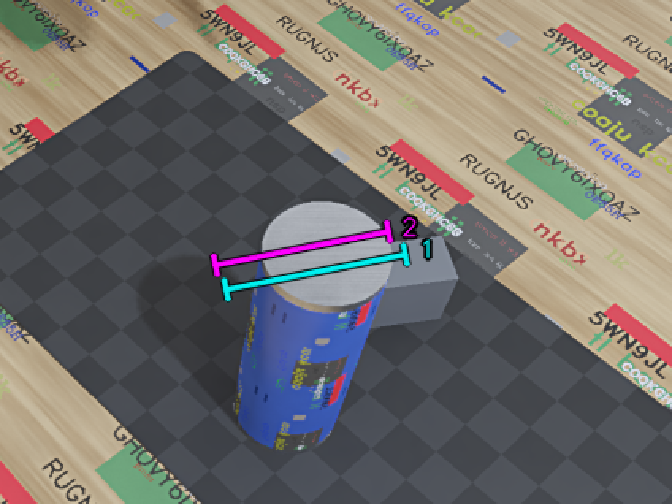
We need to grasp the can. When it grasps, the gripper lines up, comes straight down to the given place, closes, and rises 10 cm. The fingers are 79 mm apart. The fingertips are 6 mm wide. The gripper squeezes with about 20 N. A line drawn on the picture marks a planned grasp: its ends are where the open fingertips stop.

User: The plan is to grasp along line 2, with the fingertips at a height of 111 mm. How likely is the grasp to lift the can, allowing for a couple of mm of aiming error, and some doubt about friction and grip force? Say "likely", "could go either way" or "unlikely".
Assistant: unlikely
